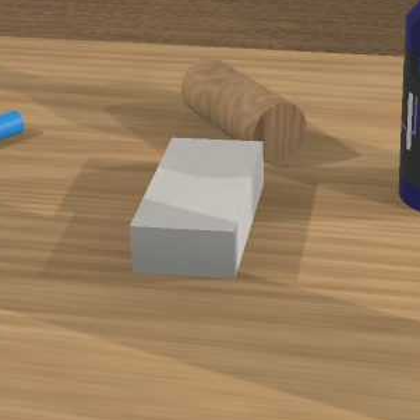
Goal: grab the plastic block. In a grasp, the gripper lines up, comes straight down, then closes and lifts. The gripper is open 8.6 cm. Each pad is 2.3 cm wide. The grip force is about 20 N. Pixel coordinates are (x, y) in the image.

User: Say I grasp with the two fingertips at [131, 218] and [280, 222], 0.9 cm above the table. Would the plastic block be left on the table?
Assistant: No.
